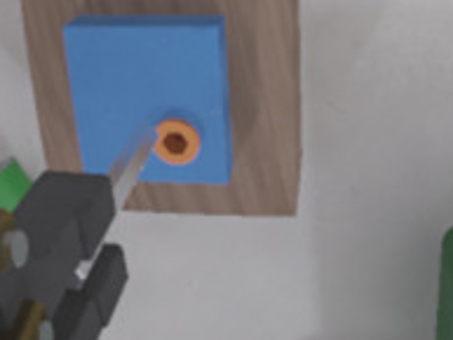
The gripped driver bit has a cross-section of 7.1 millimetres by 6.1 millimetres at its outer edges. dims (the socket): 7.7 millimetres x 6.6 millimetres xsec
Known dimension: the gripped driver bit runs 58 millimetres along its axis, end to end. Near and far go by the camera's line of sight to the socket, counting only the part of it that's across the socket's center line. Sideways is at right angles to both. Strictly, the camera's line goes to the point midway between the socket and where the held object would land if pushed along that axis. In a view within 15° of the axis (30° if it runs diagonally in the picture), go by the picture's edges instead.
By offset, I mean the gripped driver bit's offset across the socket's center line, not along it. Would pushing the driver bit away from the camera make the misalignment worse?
No
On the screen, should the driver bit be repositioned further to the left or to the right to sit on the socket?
It should be repositioned further to the right.
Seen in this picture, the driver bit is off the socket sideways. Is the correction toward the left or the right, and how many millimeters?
Toward the right, 8 mm
